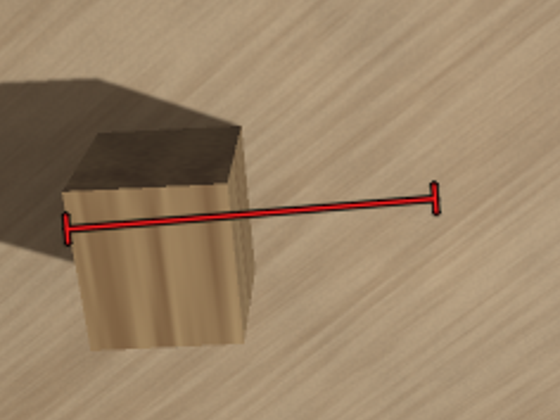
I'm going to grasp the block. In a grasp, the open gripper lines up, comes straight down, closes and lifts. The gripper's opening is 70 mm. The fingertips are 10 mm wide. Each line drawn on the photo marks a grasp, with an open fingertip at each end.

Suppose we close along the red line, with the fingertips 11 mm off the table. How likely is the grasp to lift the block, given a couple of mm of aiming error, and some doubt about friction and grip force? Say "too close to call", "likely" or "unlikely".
likely
